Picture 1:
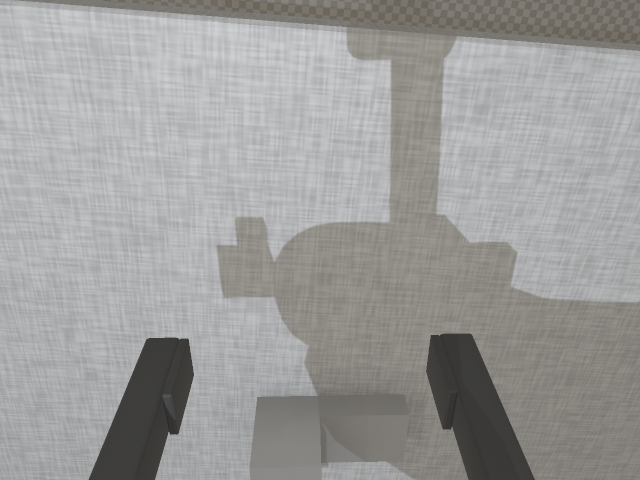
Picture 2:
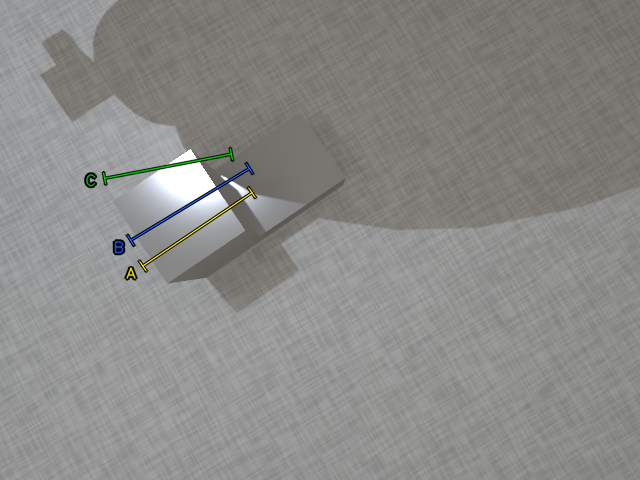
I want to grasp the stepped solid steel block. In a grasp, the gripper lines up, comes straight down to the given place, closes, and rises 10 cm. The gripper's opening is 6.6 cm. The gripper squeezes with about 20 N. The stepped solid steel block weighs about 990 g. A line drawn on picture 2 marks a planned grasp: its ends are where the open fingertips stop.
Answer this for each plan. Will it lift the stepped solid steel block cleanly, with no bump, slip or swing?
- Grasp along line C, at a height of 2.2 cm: No
